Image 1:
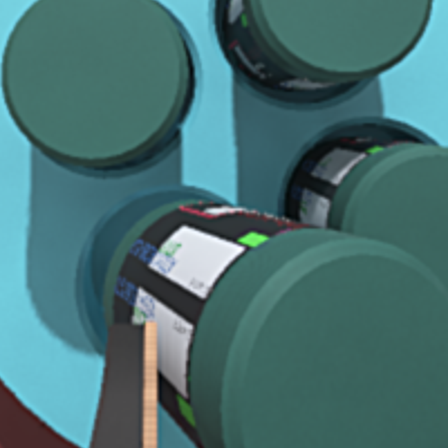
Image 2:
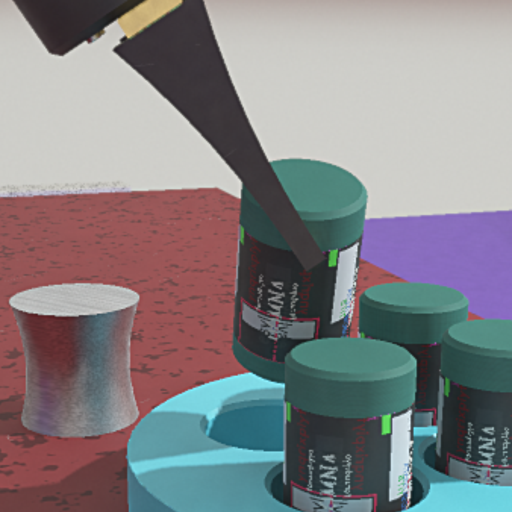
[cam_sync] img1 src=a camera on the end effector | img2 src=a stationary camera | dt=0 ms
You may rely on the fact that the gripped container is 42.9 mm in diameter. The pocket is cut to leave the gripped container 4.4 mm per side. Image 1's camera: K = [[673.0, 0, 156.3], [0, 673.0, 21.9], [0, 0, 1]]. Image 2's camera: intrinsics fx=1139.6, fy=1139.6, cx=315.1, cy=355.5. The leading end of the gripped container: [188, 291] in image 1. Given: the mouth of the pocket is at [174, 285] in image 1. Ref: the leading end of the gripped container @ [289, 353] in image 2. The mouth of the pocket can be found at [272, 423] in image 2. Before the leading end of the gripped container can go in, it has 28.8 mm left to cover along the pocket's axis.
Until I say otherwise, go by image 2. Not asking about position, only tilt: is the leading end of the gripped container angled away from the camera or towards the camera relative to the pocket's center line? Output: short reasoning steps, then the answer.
If it were straight, the gripped container would be seen about 73° from end-on
It's seen about 55° from end-on
Its back end leans 73 - 55 = 18° towards the camera, so its leading end points away from the camera
Answer: Away

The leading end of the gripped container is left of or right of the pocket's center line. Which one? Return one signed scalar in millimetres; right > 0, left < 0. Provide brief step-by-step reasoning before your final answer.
Leading end at [289, 353], pocket at [272, 423]
Gap along the axis ≈ 28.8 mm
Pushed straight in, it lands at [288, 425]
Its miss has a component of 15.5 px right
Scale that way ≈ 2.63 px/mm
Offset = 15.5 / 2.63 = 5.9 mm
Answer: +5.9

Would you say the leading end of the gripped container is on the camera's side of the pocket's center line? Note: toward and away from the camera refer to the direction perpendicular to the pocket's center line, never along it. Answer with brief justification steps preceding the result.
Image 2: leading end at [289, 353], pocket at [272, 423]
Image 1: leading end at [188, 291], pocket at [174, 285]
Let g be the gap along the axis, d the offset away from image 2's camera, and s the offset to the right in image 2
s ≈ 5.9 mm
In image 2 it looks 26.2 mm out along the axis: 0.93 g + 0.36 d = 26.2
In image 1 it looks 3.2 mm across the axis (right is positive): -0.98 d + 0.22 s = 3.2
Solving: g = 28.9 mm, d = -1.9 mm
Answer: Yes

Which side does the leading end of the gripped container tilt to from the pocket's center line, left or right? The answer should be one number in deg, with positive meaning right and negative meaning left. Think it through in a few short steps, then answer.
Leading end at [289, 353]
50 mm back along its center line: [300, 236]
If it were straight, that would be at [291, 220]
The difference has a component of 9.0 px right
At about 2.83 px/mm, that's 9.0 / 2.83 = 3.2 mm
Its back end leans asin(3.2 / 50) = 4° that way, so its leading end points left
Answer: -4
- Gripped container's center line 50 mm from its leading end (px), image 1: [294, 354]
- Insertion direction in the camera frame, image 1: [0.00, 0.14, 0.99]
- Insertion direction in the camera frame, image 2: [-0.02, 0.95, 0.30]
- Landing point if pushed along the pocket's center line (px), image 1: [183, 264]
